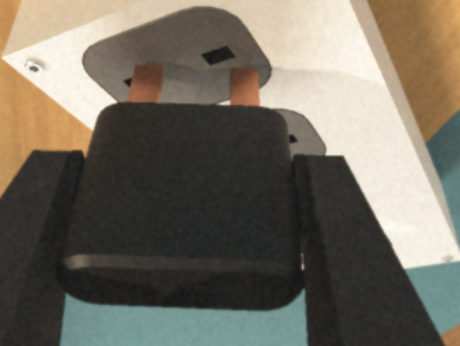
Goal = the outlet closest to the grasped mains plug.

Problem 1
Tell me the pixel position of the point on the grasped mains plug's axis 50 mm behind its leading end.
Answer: (179, 272)
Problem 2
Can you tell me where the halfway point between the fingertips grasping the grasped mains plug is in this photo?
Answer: (188, 163)
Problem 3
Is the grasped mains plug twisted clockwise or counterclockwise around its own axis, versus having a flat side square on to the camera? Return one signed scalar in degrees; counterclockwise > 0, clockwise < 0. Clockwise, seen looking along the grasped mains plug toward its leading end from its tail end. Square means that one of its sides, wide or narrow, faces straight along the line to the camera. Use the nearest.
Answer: 4.1
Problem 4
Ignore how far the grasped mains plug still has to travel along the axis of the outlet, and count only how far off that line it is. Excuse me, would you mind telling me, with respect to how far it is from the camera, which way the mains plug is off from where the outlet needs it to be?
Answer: Too near the camera
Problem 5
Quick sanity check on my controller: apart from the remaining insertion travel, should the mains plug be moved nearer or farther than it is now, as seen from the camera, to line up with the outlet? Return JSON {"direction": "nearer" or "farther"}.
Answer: {"direction": "farther"}
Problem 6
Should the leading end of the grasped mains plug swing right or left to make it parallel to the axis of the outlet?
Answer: Left
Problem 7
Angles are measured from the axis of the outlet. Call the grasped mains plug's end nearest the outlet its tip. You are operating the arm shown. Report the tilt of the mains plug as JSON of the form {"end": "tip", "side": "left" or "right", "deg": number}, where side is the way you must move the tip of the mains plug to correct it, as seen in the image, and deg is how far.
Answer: {"end": "tip", "side": "left", "deg": 1.8}
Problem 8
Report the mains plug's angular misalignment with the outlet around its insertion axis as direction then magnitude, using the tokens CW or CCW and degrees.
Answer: CW 28.0
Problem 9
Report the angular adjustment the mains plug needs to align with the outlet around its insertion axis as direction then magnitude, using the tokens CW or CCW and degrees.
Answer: CCW 28.0
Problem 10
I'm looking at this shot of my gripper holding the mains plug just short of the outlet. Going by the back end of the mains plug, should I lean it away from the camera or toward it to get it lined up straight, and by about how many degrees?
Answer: Away from the camera, 10.2°
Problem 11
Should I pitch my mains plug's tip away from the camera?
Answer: No.
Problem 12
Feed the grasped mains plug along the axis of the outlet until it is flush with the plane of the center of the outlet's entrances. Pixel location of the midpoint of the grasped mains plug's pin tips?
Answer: (197, 64)
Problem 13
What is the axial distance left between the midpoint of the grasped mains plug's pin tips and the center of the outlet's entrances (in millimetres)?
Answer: 2.1 mm
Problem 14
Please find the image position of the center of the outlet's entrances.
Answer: (177, 69)
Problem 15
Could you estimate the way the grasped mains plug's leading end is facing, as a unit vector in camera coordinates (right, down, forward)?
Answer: [0.04, -0.64, 0.77]
